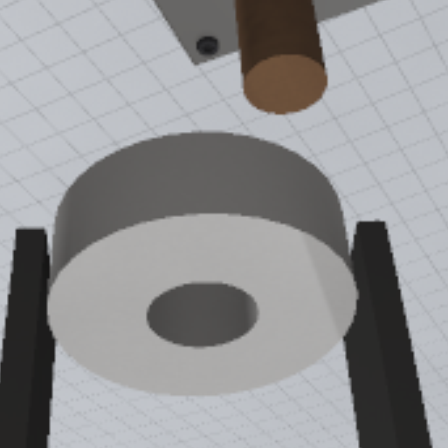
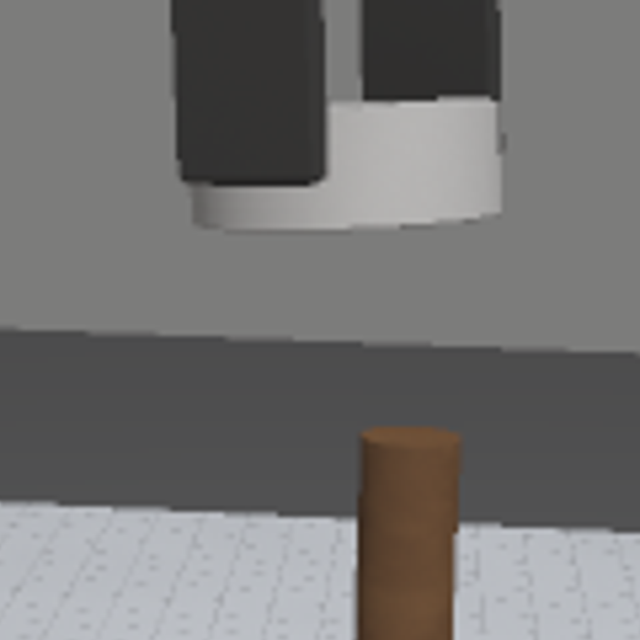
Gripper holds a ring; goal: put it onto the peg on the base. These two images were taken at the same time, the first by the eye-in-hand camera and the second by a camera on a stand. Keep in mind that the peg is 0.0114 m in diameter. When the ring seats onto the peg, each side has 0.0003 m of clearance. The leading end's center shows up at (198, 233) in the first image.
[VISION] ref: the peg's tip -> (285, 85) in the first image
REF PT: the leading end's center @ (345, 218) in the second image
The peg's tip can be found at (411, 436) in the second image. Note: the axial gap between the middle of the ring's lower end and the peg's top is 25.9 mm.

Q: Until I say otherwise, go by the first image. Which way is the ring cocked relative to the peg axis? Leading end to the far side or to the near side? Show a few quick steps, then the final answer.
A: If it were straight, the ring would be seen about 53° from end-on
It's seen about 49° from end-on
Its back end leans 53 - 49 = 4° to the near side, so its leading end points to the far side
So: Far side
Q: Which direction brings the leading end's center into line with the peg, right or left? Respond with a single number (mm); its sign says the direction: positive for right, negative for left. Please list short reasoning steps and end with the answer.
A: Leading end at (198, 233), peg at (285, 85)
Gap along the axis ≈ 25.9 mm
Pushed straight on, it lands at (191, 77)
Its miss has a component of 92.4 px left
Scale that way ≈ 7.51 px/mm
Offset = 92.4 / 7.51 = 12.3 mm
So: +12.3
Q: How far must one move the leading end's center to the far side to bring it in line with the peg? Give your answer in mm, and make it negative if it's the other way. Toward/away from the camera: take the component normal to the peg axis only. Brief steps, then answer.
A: The first image: leading end at (198, 233), peg at (285, 85)
The second image: leading end at (345, 218), peg at (411, 436)
Let g be the gap along the axis, d the offset away from the first image's camera, and s the offset to the right in the first image
s ≈ -12.3 mm
In the first image it looks 15.7 mm out along the axis: 0.72 g + 0.7 d + 0.04 s = 15.7
In the second image it looks 23.2 mm out along the axis: 0.98 g - 0.09 d + 0.2 s = 23.2
Solving: g = 25.9 mm, d = -3.5 mm
So: +3.5
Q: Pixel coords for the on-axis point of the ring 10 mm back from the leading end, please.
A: (202, 302)
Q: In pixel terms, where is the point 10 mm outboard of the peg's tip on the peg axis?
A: (293, 140)
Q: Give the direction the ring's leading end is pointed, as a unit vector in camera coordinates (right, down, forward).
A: [0.02, -0.57, 0.82]
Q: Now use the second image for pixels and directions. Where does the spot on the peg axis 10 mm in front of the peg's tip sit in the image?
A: (414, 349)
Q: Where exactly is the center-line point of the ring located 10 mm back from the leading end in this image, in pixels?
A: (342, 125)
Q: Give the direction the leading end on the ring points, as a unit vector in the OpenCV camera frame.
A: [0.04, 0.99, 0.14]
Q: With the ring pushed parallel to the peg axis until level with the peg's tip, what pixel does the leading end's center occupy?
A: (337, 452)
